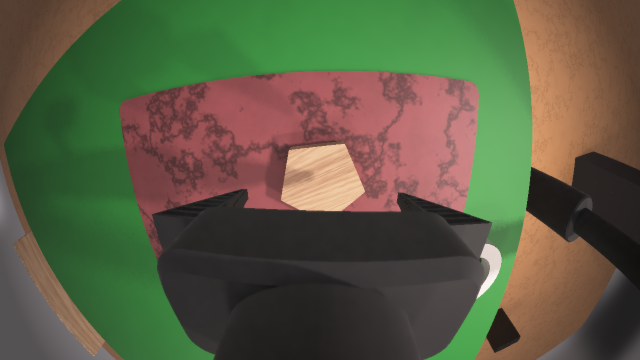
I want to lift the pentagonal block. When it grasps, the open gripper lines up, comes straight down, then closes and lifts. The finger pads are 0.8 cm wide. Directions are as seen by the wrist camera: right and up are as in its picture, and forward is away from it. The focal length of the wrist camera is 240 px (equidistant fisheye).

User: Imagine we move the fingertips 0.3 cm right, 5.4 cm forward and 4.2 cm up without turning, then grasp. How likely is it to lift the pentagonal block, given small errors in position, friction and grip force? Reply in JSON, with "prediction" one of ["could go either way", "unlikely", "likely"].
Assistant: {"prediction": "likely"}

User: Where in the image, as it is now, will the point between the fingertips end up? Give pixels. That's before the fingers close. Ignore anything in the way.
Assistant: (325, 147)
